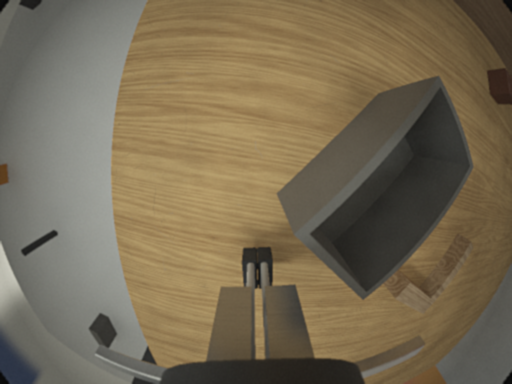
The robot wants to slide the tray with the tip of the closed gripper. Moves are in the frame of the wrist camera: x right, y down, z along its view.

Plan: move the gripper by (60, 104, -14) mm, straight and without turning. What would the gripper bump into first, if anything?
Nothing

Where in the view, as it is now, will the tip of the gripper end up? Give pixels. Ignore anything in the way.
(329, 370)
